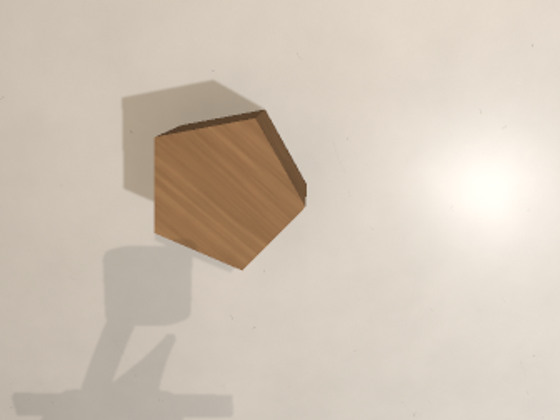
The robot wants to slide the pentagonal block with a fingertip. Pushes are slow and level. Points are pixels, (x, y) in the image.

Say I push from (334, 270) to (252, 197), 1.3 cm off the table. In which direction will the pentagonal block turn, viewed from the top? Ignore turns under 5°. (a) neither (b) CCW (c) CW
a
